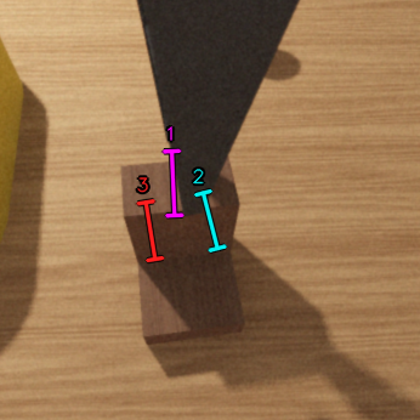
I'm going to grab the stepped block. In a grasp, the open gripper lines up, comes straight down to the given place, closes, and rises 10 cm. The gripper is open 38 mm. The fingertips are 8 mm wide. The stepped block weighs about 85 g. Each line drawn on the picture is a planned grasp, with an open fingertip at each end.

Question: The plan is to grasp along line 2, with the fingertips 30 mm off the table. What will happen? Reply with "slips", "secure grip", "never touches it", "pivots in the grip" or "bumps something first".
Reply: secure grip
